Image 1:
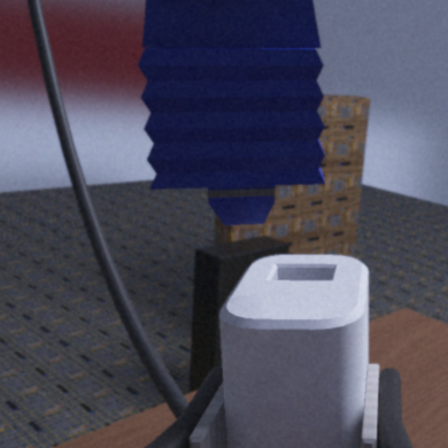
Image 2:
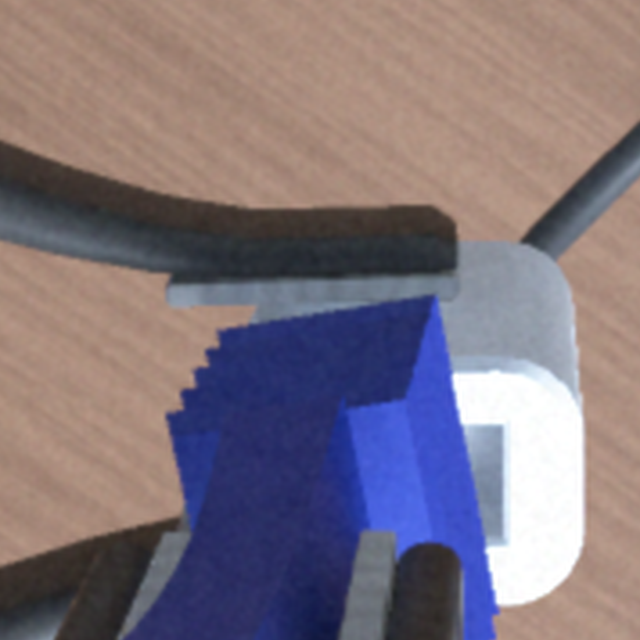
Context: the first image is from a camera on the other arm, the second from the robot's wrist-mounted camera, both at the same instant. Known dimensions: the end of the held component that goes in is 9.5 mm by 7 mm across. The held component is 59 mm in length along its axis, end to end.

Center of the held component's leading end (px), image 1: (244, 220)
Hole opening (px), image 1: (302, 271)
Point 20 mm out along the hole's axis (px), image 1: (300, 152)
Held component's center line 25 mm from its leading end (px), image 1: (235, 52)
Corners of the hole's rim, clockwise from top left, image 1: (277, 264), (333, 265), (330, 279), (269, 279)
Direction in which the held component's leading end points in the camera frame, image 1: [-0.01, 0.96, 0.28]
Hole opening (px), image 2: (457, 483)
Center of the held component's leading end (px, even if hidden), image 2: (371, 436)
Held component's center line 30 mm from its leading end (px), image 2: (313, 619)
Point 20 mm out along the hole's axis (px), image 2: (448, 593)
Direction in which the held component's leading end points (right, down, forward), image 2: [0.04, -0.18, 0.98]
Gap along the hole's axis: 10.4 mm
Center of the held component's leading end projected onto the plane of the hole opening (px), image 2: (381, 388)
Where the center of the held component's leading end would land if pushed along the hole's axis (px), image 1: (247, 284)
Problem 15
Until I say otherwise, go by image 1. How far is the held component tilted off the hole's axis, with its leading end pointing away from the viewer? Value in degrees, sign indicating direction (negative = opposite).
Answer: +2
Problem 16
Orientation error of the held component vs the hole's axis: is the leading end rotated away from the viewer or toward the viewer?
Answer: Away
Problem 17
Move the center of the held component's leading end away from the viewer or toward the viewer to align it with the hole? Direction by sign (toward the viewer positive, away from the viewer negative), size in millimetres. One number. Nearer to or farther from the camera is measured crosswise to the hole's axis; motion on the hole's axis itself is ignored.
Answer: -4.4
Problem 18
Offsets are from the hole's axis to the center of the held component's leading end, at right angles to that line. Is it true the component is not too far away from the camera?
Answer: Yes
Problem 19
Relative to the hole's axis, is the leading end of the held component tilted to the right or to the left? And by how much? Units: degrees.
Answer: 0°
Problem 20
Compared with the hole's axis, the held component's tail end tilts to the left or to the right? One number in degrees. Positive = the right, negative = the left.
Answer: 0
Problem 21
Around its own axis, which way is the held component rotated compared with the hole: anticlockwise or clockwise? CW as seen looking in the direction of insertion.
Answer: Anticlockwise
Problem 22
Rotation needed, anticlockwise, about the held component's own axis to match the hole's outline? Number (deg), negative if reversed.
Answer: -10
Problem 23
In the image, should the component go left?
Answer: No
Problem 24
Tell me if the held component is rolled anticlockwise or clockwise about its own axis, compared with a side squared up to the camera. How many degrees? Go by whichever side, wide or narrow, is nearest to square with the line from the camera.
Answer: Clockwise, 3°
